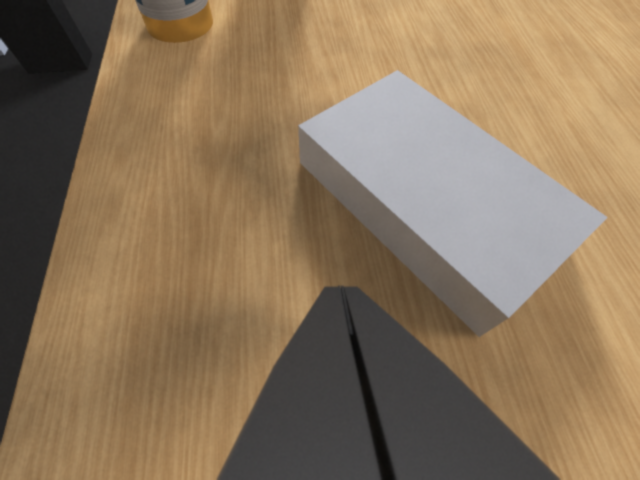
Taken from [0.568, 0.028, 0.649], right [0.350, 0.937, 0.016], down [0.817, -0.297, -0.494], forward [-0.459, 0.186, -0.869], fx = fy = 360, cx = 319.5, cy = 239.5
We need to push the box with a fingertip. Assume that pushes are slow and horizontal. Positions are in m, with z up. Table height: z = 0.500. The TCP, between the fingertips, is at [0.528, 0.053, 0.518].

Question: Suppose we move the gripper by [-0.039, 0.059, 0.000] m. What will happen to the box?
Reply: It slides along with almost no turn.
